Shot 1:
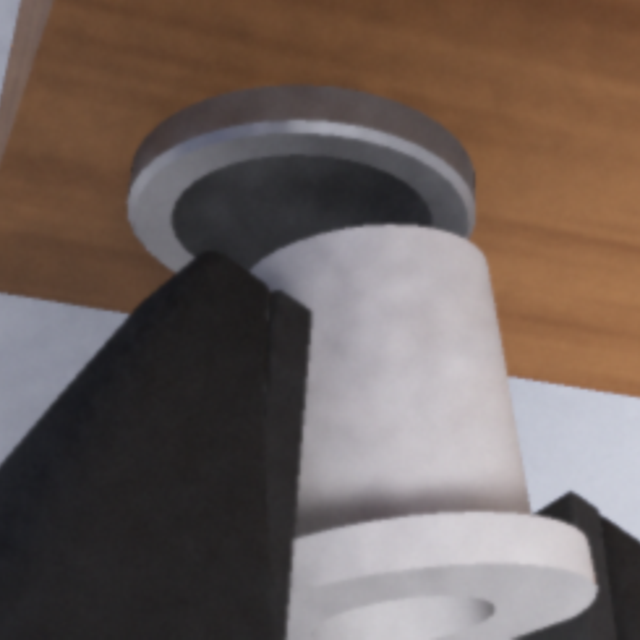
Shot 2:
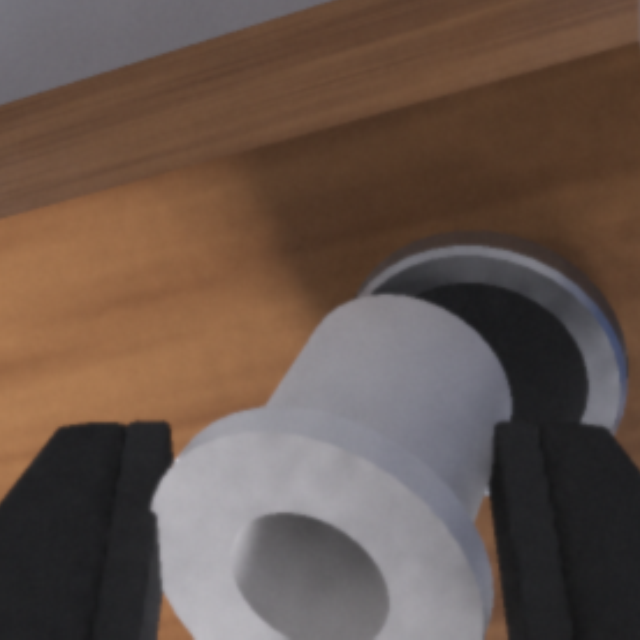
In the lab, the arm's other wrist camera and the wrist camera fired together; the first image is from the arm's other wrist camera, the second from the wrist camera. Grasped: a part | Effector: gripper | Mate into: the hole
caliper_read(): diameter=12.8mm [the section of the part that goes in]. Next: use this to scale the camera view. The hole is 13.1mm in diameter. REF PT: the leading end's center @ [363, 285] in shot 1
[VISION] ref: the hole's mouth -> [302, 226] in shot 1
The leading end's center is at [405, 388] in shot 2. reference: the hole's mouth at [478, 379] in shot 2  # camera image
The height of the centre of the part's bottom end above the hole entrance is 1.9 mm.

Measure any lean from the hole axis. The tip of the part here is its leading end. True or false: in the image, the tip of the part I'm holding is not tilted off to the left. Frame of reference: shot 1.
False
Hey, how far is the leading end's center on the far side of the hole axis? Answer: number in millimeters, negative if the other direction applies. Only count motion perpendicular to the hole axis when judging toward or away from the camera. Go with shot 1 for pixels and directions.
2.6
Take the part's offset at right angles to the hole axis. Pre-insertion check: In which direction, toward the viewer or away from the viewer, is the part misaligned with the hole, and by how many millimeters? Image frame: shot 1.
Away from the viewer, 2.6 mm
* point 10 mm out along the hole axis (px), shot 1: [295, 416]
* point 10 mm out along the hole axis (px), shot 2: [455, 483]
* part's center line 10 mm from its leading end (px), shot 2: [351, 497]
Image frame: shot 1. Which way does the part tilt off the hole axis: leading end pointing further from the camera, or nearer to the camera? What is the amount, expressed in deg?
2.4 degrees nearer
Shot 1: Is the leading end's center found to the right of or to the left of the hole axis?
right
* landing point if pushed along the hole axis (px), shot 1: [363, 253]
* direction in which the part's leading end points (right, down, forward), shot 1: [-0.13, -0.80, 0.59]
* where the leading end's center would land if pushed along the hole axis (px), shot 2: [411, 371]
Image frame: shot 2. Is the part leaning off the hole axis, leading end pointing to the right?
yes
